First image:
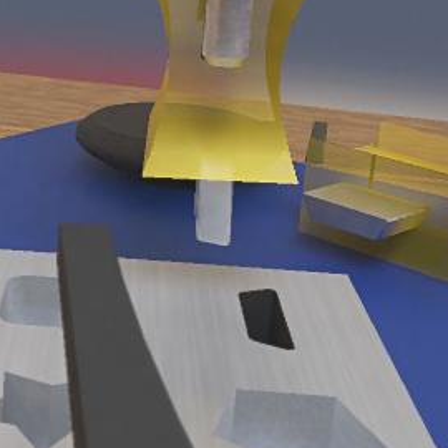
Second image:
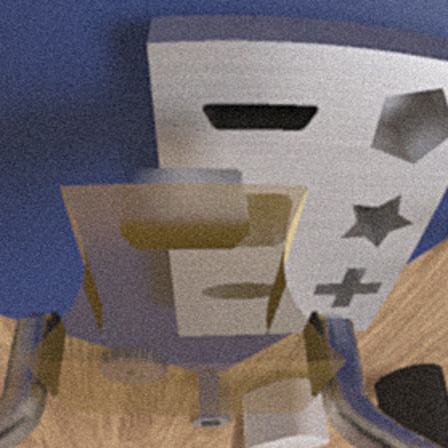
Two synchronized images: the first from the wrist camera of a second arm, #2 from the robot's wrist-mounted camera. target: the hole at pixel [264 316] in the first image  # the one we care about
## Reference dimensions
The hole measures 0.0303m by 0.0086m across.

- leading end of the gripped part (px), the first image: (211, 223)
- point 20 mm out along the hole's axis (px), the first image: (274, 222)
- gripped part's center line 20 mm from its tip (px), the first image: (216, 134)
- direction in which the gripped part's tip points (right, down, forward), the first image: [-0.02, 0.97, 0.26]
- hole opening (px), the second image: (260, 117)
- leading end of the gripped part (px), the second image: (184, 177)
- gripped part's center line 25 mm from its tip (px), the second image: (184, 256)
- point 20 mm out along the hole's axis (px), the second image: (272, 165)
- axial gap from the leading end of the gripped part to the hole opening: 12.0 mm
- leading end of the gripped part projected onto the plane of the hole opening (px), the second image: (184, 149)
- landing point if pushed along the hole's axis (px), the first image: (206, 275)
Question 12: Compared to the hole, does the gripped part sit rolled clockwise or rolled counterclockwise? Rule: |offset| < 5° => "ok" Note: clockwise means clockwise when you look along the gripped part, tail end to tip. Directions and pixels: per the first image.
ok
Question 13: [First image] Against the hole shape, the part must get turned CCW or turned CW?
CCW
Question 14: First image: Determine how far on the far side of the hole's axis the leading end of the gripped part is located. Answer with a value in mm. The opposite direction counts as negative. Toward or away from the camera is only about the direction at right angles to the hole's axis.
18.6
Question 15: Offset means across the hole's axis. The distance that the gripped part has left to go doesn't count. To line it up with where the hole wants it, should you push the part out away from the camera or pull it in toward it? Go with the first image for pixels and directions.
Pull in
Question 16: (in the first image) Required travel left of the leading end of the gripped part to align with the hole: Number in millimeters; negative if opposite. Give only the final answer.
-12.8
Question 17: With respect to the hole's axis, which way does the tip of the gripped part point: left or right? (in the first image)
right
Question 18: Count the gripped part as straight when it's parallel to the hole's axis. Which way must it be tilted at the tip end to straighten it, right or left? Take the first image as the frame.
left
